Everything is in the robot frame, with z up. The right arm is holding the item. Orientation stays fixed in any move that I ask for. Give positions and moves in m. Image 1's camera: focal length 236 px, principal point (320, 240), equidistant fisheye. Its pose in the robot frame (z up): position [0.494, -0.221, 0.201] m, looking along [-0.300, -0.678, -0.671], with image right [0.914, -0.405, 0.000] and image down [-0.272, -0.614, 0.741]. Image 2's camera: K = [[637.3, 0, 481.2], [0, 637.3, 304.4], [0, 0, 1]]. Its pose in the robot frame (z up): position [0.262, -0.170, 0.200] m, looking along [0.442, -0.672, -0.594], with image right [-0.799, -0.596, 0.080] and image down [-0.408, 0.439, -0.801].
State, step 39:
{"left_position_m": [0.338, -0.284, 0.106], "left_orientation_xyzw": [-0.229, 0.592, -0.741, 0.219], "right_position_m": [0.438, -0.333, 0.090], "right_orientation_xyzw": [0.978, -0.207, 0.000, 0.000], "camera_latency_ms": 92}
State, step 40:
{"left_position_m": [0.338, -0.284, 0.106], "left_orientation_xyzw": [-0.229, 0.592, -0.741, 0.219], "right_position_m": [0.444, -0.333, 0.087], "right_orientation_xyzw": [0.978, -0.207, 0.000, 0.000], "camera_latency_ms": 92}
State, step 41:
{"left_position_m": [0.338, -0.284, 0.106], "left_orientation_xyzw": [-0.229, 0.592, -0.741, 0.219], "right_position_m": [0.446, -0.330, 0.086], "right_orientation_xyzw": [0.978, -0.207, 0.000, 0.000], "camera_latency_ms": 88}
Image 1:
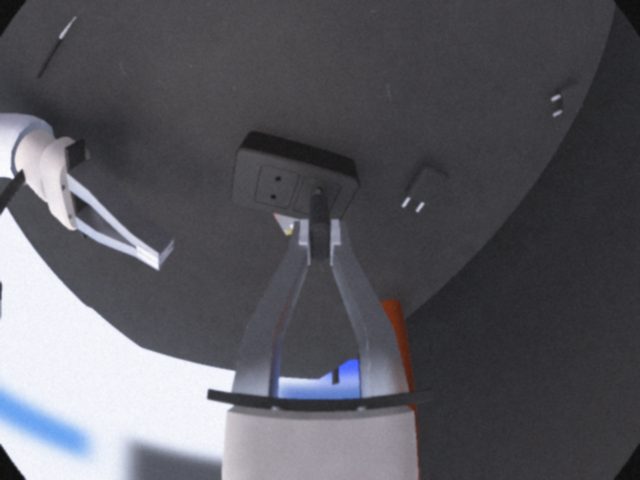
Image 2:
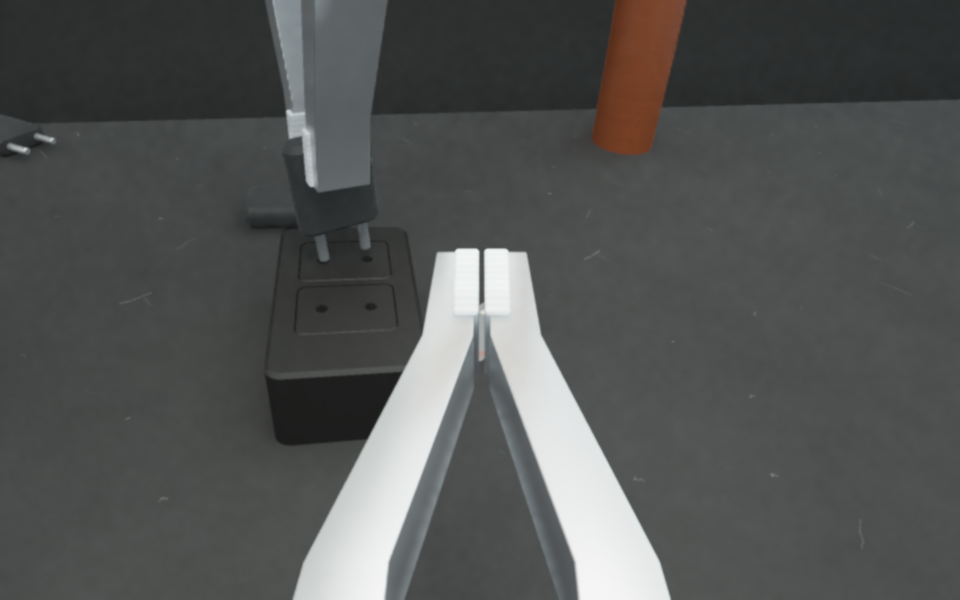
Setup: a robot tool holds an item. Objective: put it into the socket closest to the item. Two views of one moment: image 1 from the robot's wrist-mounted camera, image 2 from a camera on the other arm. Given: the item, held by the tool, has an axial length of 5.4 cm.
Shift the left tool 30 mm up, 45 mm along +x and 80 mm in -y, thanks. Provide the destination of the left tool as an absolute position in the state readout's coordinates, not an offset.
[0.383, -0.364, 0.136]
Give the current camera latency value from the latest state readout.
88 ms
